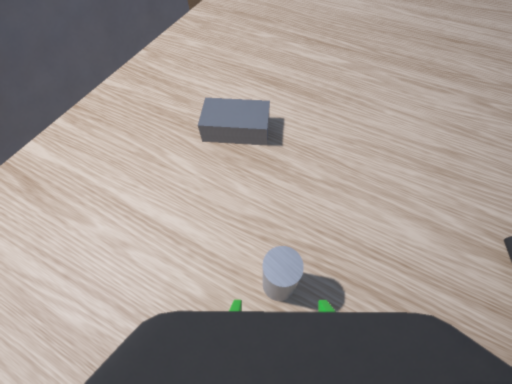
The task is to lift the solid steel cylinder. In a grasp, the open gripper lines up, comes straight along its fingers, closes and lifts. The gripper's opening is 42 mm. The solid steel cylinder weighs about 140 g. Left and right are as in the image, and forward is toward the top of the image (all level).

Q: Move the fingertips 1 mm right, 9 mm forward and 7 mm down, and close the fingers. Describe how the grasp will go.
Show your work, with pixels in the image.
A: Open fingertips: [244, 294] and [315, 295]
Their height above the table: 24 mm
Way in: clear.
The fingers overlap it by 8 mm from their tips.
They meet a corner or a slope.
That's too steep for friction to hold.
Answer: It slips out as the fingers close.

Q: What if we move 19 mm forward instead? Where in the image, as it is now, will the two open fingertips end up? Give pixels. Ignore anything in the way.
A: [242, 274] and [314, 274]

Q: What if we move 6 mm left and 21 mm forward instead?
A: [232, 269] and [304, 269]
